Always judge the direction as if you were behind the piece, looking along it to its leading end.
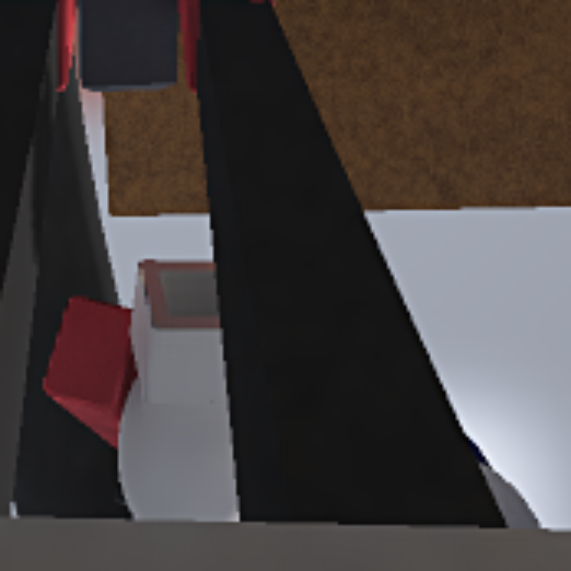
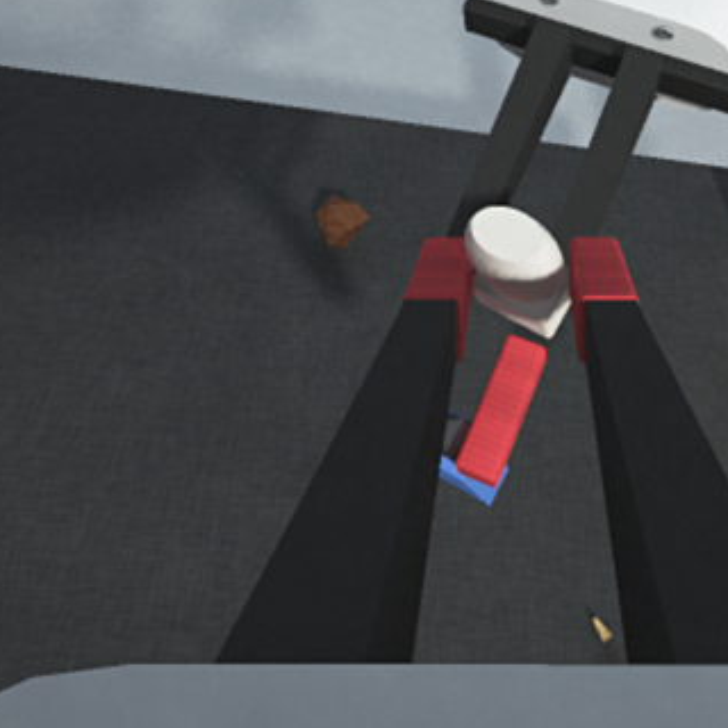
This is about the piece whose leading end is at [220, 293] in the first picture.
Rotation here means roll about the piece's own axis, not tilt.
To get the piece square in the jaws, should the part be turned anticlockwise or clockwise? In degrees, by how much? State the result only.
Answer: 30 degrees anticlockwise

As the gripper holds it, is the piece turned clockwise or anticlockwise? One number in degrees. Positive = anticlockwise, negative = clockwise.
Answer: -30
